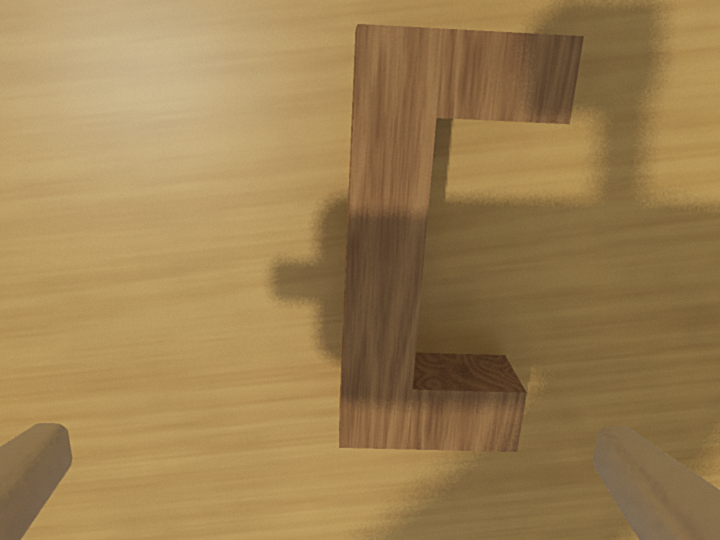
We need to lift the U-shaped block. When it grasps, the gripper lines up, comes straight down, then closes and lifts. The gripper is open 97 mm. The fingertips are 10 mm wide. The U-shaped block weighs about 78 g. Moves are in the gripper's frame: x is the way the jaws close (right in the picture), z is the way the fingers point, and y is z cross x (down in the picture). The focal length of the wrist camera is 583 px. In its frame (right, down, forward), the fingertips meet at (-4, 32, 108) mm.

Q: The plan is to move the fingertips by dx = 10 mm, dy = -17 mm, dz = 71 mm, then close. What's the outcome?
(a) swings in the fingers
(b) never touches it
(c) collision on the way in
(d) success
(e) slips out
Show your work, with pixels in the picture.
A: Open fingertips: (206, 245) and (538, 250)
Their height above the table: 32 mm
Way in: clear.
Between the pads: nothing. They close 5 mm short of it.
Answer: b

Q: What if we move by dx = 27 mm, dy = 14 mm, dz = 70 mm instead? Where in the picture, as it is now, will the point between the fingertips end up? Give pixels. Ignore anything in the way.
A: (426, 346)

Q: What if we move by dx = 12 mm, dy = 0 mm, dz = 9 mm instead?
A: (396, 418)

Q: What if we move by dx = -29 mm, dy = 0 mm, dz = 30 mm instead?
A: (215, 366)

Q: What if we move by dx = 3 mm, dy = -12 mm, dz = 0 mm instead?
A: (355, 388)
